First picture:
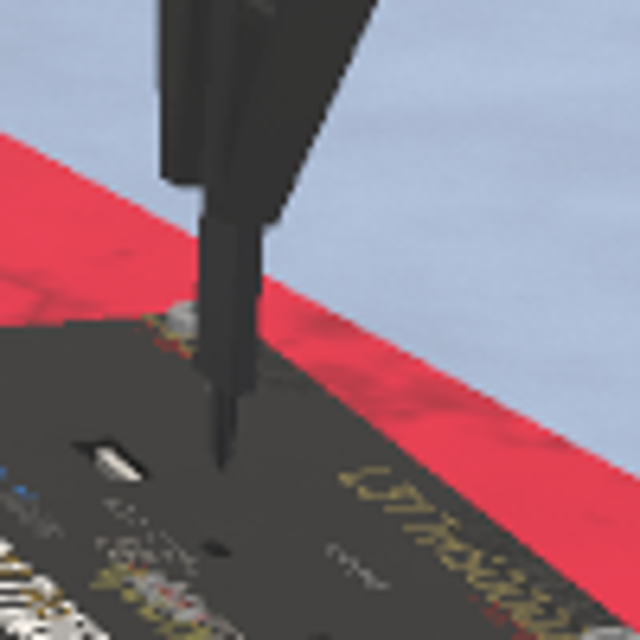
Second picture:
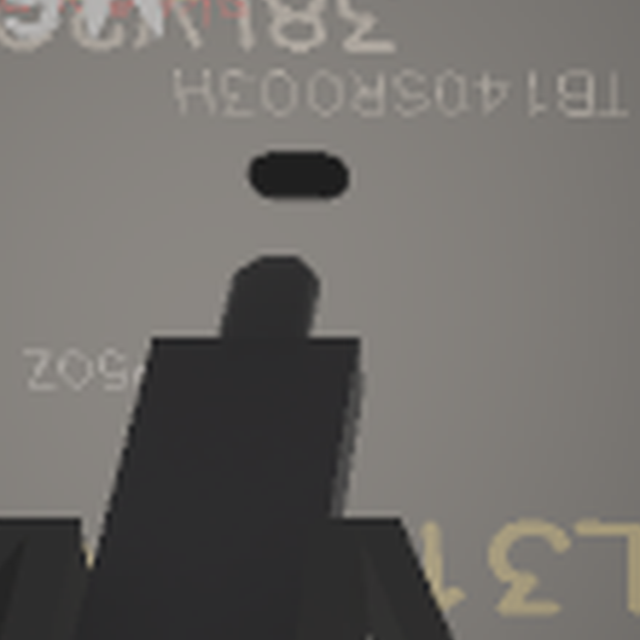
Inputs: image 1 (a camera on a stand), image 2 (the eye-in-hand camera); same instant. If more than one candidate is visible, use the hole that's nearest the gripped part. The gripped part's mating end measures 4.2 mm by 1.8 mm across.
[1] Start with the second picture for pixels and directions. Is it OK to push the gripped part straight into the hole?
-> Yes. It's lined up and straight, so guide it straight in.
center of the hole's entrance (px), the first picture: (214, 548)
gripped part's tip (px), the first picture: (219, 466)
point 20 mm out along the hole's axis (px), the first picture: (224, 357)
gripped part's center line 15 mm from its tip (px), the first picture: (226, 322)
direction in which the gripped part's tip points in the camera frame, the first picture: [-0.05, 0.94, 0.35]
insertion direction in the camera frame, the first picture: [-0.05, 0.93, 0.36]
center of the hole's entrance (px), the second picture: (298, 176)
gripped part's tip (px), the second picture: (279, 264)
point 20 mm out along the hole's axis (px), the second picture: (251, 390)
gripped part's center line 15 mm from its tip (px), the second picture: (243, 436)
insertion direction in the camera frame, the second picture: [0.00, -0.62, 0.79]
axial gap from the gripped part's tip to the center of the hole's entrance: 8.6 mm
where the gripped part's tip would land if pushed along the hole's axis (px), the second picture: (299, 178)
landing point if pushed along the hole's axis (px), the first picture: (215, 548)
